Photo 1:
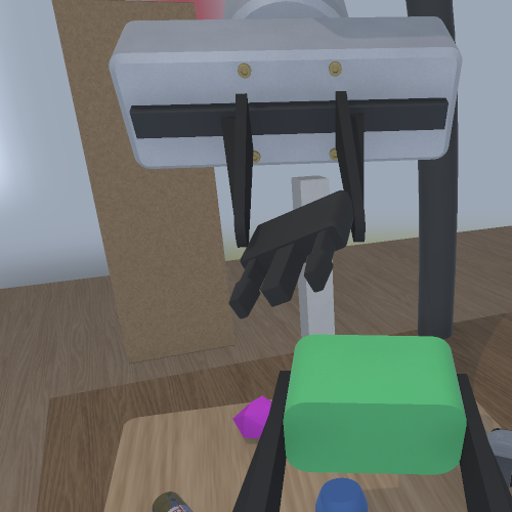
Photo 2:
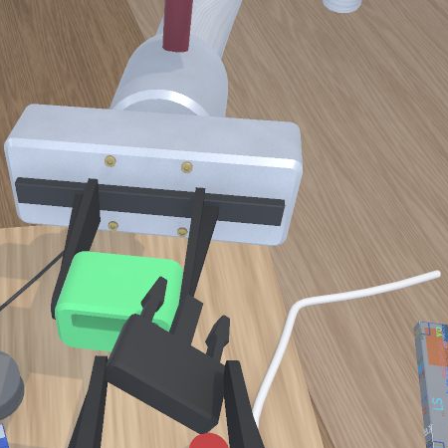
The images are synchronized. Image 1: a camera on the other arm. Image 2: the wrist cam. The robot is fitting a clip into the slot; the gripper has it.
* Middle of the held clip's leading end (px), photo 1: (274, 296)
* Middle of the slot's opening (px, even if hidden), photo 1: (370, 353)
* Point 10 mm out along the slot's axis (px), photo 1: (370, 334)
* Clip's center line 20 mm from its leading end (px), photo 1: (290, 257)
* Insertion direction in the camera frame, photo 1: [-0.02, 0.60, -0.80]
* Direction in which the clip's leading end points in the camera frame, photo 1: [-0.13, 0.67, -0.73]
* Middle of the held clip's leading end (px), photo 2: (191, 303)
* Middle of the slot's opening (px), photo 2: (114, 325)
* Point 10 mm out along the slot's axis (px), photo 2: (109, 346)
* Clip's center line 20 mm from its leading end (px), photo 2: (178, 343)
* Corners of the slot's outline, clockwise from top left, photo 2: (70, 313), (159, 323), (158, 337), (72, 328)
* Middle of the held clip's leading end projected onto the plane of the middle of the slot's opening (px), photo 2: (191, 298)
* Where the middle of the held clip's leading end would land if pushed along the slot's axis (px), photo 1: (273, 300)

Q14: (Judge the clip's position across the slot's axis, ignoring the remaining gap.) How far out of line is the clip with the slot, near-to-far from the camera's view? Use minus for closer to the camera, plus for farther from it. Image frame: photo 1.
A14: -14.2 mm

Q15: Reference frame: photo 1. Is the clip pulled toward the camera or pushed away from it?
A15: pulled

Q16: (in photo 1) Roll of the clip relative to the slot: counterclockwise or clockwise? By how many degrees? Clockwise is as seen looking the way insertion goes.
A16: 27° clockwise

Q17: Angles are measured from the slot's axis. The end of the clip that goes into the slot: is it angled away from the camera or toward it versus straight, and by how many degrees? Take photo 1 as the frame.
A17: Away from the camera, 6°

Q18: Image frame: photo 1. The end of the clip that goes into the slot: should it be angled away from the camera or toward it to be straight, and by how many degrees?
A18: Toward the camera, 6°

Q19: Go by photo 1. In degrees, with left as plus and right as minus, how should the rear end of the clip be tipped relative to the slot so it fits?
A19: +6°

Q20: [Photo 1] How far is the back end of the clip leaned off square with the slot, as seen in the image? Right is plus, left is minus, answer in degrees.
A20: 6°

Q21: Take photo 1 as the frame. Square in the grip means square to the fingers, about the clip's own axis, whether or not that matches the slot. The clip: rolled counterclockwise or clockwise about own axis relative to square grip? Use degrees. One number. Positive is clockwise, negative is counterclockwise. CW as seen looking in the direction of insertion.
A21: 27

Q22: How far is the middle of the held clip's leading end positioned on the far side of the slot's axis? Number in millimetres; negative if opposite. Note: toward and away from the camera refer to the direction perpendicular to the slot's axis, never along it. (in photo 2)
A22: -19.9

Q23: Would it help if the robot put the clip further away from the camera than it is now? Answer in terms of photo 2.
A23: Yes
